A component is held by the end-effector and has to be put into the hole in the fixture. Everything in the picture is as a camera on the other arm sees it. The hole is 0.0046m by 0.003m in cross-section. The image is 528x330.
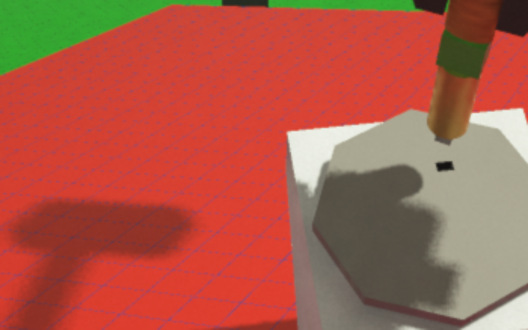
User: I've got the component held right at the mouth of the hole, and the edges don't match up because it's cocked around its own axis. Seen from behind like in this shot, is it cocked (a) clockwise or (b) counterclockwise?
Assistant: a
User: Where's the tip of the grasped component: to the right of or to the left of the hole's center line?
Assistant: Left
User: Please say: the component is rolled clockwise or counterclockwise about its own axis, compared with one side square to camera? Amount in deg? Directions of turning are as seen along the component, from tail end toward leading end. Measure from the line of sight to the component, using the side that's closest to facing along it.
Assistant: Unclear from this view: probably between 24° clockwise and 4° counterclockwise. I'd look again from closer, or from another side.
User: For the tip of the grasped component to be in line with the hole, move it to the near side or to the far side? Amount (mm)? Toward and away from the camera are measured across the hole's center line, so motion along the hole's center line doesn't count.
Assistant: Far side, 2.6 mm
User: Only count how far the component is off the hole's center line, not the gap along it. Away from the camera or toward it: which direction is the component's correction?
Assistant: Away from the camera.
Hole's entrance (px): (444, 166)
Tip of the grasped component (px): (443, 139)
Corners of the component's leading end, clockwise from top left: (437, 133), (452, 139), (449, 146), (434, 140)
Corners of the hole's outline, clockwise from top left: (435, 162), (452, 160), (454, 169), (437, 171)
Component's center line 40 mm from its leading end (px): (468, 33)
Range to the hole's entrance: 29.2 cm
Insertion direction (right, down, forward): [-0.08, 0.52, 0.85]
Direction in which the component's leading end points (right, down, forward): [-0.08, 0.53, 0.84]
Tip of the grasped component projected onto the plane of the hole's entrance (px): (435, 172)
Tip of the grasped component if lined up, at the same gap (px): (453, 133)
